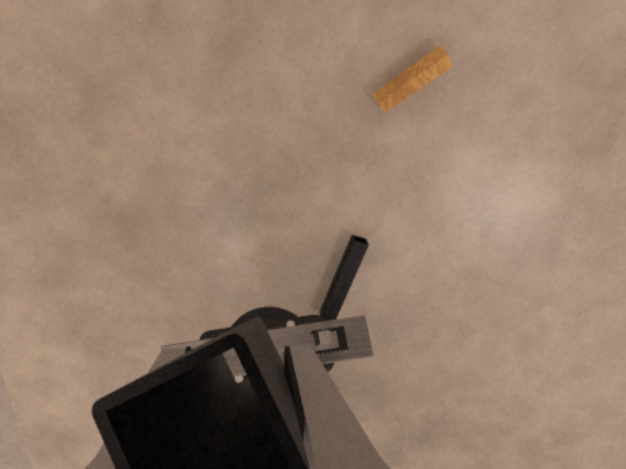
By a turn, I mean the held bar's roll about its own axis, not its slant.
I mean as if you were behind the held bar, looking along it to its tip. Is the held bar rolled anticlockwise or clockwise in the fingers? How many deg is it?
26° anticlockwise
